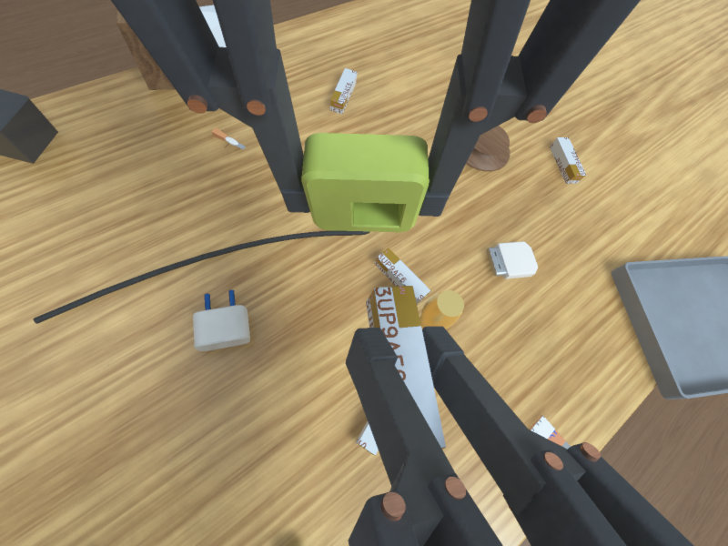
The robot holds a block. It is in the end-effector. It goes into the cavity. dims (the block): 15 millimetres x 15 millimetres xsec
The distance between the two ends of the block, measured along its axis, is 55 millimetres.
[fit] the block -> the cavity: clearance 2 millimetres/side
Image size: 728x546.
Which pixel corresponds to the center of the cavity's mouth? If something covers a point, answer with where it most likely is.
(377, 216)
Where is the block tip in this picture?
(388, 293)
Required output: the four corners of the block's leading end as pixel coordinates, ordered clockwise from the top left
(375, 287), (411, 285), (400, 298), (366, 300)
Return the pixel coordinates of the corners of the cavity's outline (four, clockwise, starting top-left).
(352, 203), (404, 204), (398, 227), (353, 225)
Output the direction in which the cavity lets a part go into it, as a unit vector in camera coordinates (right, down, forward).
[0.03, -0.95, 0.31]
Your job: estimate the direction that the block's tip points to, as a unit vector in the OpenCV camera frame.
[-0.14, -0.91, 0.38]
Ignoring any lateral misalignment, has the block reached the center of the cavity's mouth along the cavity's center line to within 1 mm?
No
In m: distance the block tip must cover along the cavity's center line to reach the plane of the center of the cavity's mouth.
0.0287 m
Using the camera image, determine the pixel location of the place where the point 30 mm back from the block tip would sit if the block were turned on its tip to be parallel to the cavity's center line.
(388, 373)
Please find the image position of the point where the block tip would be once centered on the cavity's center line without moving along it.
(376, 287)
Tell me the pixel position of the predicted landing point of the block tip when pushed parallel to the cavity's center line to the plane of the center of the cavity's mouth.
(388, 225)
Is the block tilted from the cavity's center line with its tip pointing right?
No
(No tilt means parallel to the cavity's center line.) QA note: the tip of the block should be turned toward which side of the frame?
Right
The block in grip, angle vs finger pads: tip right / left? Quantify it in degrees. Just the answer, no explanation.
0°
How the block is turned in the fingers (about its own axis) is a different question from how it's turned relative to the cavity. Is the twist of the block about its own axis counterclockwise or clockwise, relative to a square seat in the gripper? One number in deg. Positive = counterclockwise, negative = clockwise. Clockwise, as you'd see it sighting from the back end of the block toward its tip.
13
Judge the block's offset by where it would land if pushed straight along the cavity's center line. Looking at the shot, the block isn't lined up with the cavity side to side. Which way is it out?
Right
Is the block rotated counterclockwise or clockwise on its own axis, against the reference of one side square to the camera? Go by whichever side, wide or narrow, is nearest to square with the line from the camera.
Clockwise
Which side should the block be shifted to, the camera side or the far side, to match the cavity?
The camera side, 8.5 mm.
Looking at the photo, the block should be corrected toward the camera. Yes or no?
Yes
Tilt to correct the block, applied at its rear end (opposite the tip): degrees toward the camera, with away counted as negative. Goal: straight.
-4°
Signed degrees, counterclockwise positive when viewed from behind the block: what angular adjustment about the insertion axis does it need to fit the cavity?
+11
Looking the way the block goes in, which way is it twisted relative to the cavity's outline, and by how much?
Clockwise, 11°
